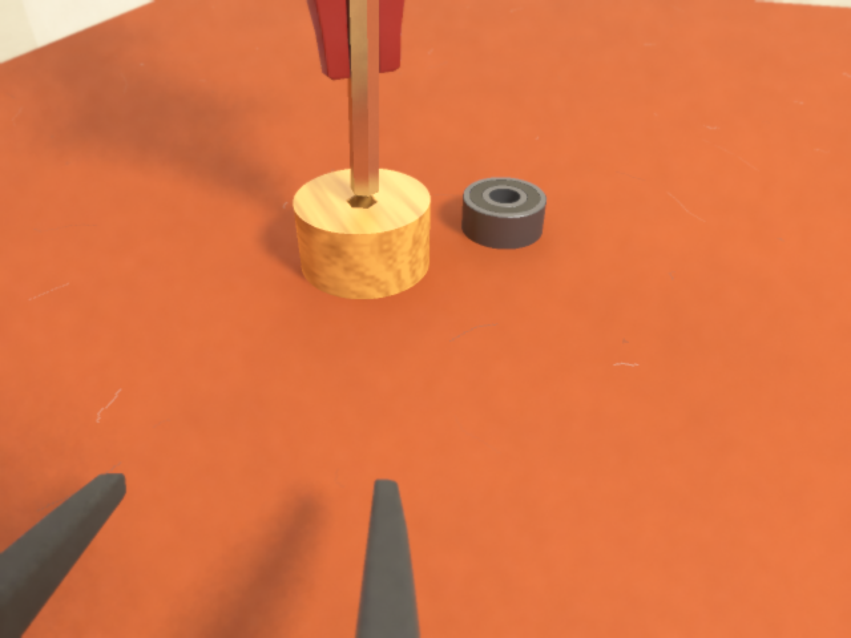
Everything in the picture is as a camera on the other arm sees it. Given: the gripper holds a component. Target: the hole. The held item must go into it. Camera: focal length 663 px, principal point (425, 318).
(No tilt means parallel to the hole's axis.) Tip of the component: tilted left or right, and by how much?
Left by 2.2°
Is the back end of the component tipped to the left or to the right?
right
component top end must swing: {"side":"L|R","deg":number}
{"side":"L","deg":2.2}
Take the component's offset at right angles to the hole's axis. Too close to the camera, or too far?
Too close.
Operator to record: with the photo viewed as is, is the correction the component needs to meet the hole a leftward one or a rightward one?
Leftward
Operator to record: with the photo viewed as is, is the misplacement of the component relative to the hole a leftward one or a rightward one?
Rightward
